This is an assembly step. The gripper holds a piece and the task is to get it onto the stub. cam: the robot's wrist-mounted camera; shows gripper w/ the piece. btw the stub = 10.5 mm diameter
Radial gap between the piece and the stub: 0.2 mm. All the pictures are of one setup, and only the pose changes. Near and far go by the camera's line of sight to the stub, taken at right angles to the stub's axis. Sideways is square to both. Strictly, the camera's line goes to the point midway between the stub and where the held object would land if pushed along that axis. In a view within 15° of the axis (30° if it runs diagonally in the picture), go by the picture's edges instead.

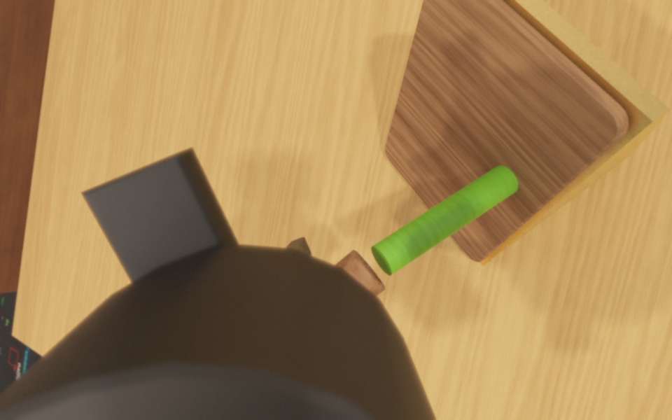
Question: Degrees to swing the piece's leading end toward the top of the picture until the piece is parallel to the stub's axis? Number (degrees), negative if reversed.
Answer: -6.0

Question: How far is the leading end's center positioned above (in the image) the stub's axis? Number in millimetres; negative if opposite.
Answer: -0.1

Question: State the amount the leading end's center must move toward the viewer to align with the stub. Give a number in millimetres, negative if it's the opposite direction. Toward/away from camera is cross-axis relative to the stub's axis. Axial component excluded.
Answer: -0.1

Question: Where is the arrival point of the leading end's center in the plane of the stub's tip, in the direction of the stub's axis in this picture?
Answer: [381, 261]

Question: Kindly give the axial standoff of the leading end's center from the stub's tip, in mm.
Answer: 4.4 mm

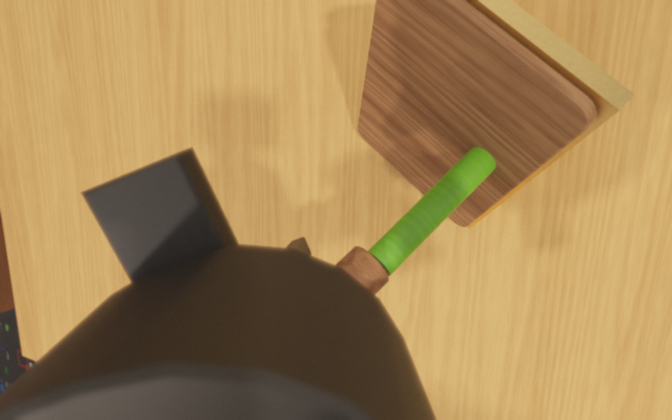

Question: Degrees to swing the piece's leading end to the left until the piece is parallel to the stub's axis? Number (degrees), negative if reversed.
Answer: 1.0

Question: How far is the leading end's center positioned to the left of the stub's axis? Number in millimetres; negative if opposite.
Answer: 1.5

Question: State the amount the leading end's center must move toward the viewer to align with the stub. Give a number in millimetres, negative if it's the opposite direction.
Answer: -0.6

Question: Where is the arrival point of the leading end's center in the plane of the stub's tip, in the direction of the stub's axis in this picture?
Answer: [375, 260]

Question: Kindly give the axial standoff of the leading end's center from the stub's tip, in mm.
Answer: 1.5 mm

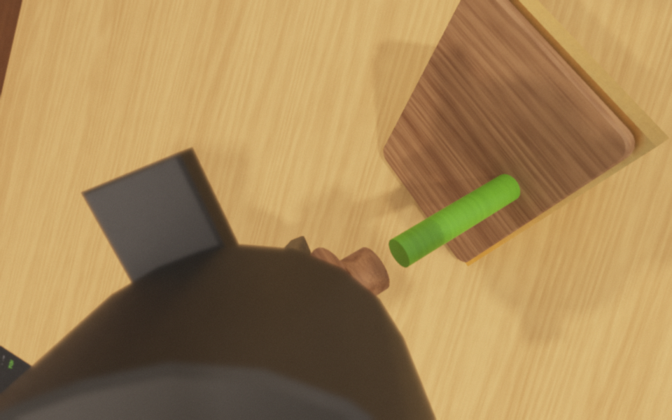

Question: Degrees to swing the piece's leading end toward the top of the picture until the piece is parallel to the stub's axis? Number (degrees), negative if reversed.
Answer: 0.0

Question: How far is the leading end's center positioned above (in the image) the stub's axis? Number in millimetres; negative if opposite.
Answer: 0.0

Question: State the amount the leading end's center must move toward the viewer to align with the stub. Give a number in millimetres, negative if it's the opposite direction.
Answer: 0.0

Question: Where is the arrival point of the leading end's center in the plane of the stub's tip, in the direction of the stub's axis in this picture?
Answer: [398, 253]

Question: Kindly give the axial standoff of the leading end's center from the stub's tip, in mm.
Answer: 9.6 mm

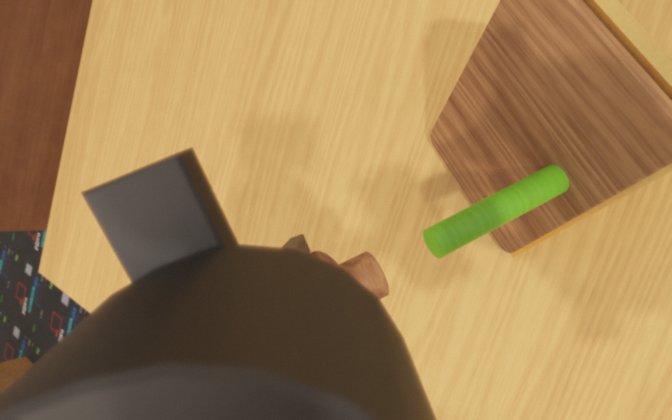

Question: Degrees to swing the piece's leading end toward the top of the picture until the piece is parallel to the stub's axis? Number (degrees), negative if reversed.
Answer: 1.1

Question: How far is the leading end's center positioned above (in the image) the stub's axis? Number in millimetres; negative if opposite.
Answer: 0.0

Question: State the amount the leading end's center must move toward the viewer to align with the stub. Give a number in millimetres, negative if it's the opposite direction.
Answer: 0.0

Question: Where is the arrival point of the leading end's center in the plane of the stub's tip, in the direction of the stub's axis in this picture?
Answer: [432, 243]

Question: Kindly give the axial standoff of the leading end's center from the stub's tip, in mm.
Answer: 20.7 mm

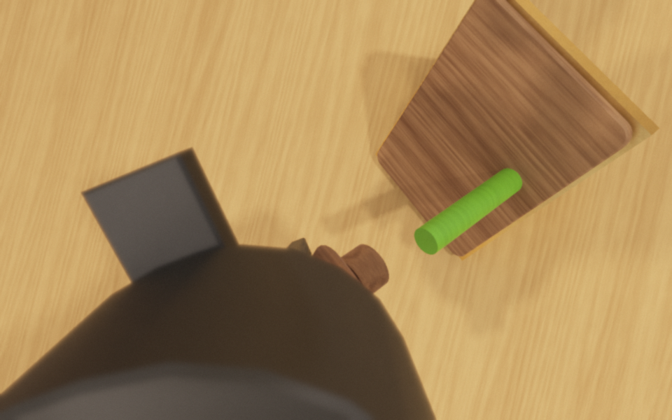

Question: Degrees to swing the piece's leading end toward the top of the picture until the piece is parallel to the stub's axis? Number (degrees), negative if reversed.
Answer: -0.7

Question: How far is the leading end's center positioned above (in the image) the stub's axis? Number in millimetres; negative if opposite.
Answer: 4.1

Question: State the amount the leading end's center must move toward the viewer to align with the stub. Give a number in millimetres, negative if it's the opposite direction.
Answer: 0.1

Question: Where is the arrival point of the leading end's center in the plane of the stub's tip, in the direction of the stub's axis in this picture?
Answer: [418, 231]

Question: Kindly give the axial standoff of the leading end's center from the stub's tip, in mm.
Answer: 22.2 mm

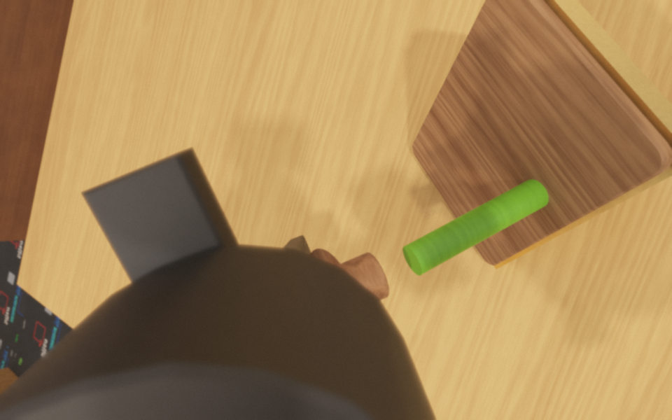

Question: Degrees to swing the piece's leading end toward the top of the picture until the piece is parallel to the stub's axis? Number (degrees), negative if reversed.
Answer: 4.2

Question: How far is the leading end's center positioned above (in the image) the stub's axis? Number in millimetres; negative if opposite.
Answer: 1.4

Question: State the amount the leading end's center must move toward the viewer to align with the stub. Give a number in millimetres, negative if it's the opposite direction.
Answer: 0.5

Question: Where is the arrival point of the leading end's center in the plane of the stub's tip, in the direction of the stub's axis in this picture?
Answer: [409, 257]

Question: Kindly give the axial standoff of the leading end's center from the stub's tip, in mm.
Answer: 12.0 mm

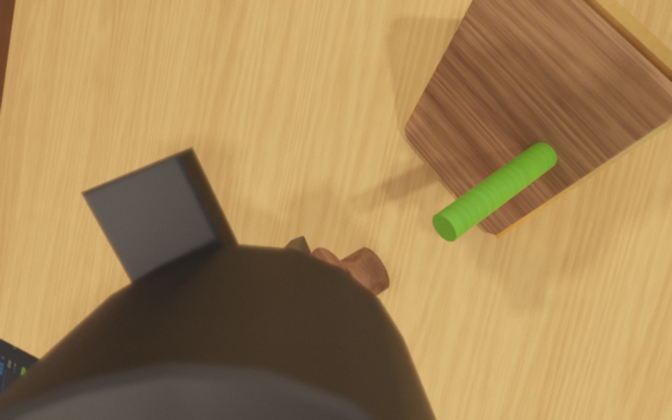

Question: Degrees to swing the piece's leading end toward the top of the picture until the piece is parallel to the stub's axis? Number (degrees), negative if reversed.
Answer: 4.2

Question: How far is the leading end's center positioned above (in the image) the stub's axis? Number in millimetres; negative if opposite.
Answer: 2.7

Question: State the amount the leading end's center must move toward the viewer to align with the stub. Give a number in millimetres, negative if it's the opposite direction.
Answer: 5.4

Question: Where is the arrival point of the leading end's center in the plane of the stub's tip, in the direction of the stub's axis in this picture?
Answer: [432, 226]

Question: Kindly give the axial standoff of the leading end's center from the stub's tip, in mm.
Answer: 25.4 mm

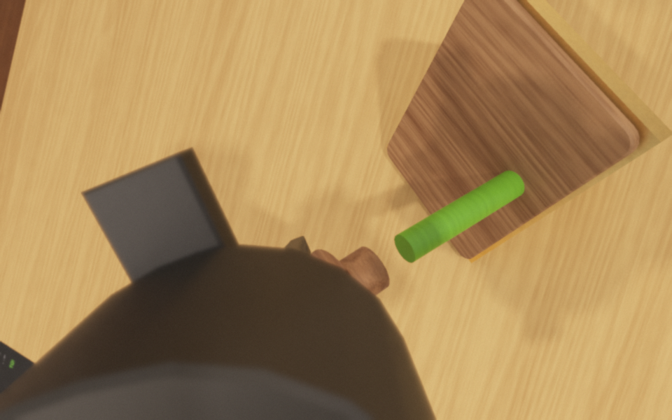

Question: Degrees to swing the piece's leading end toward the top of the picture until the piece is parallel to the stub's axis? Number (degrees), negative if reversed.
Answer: -2.3

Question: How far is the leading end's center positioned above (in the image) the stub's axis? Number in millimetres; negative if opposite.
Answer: 0.1

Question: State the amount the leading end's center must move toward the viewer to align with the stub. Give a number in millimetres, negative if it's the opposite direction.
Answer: -0.2

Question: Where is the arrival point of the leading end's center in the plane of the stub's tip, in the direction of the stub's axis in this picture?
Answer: [404, 248]

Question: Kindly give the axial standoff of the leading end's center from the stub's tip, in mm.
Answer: 12.3 mm
